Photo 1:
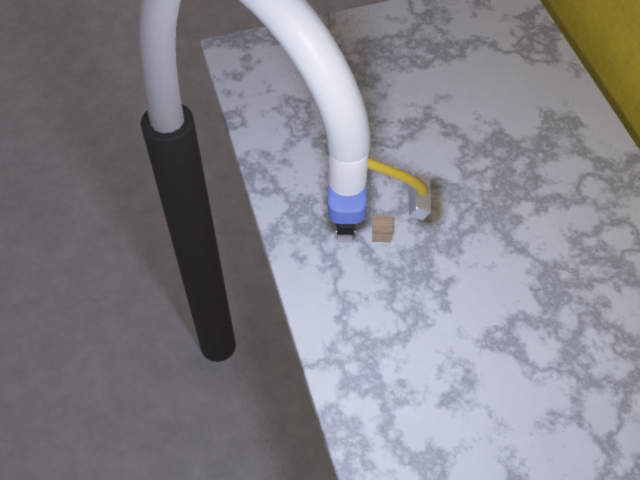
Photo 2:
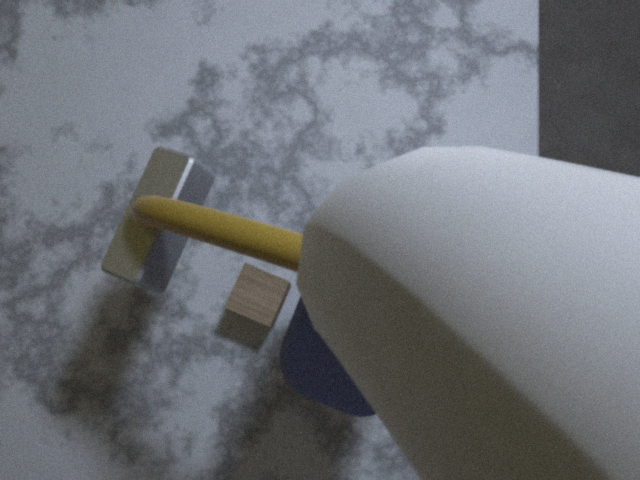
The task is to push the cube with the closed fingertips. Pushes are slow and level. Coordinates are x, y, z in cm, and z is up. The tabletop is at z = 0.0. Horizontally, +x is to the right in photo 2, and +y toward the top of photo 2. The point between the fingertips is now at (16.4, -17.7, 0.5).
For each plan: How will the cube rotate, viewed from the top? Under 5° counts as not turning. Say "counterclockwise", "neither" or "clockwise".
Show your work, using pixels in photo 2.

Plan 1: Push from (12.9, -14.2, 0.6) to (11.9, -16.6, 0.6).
Center of mass: (259, 296)
Path: (297, 259) to (281, 296)
Looking along the push, its line passes 1.2 cm left of the center of mass.
Pushing on the left turns it clockwise.
Answer: clockwise
